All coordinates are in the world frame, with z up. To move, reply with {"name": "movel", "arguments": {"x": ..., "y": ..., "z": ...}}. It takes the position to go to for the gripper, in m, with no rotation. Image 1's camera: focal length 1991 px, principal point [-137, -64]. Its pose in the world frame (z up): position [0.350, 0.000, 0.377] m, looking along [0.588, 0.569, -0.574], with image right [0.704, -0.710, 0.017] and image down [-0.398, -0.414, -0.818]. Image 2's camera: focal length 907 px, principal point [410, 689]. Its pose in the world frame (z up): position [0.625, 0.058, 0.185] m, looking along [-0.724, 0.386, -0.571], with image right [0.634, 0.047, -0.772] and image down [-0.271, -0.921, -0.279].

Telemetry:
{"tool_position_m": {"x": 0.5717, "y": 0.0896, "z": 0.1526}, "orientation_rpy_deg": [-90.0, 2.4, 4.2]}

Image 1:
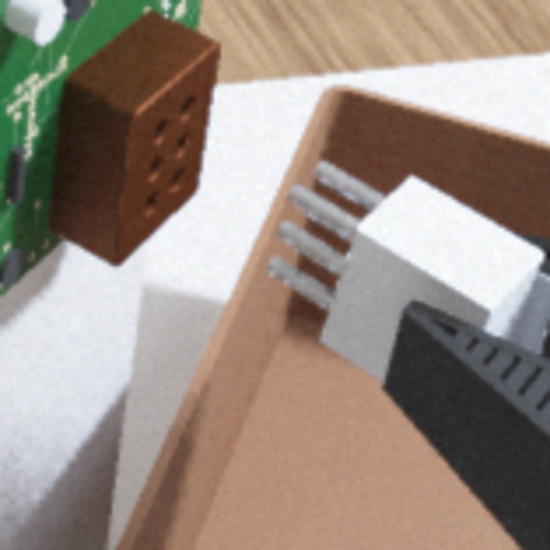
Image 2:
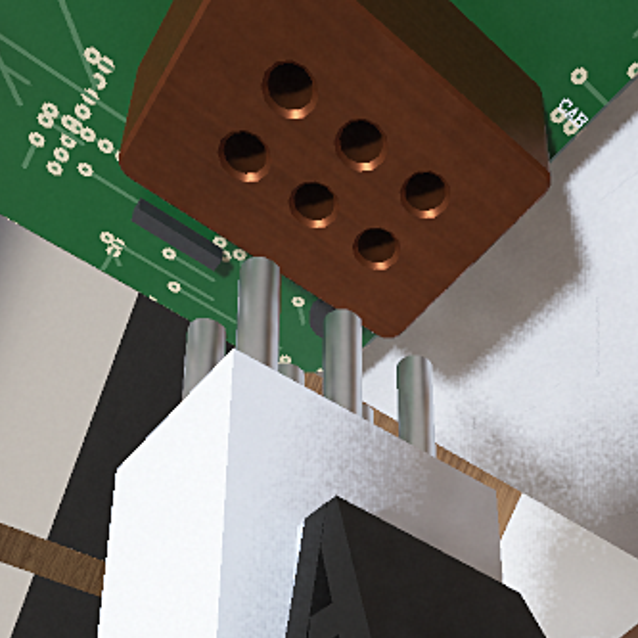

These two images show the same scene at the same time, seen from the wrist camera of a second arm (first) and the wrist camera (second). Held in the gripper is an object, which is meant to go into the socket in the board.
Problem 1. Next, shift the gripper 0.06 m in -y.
{"name": "movel", "arguments": {"x": 0.5717, "y": 0.0296, "z": 0.1526}}

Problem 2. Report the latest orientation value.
[-90.0, 2.4, 4.2]
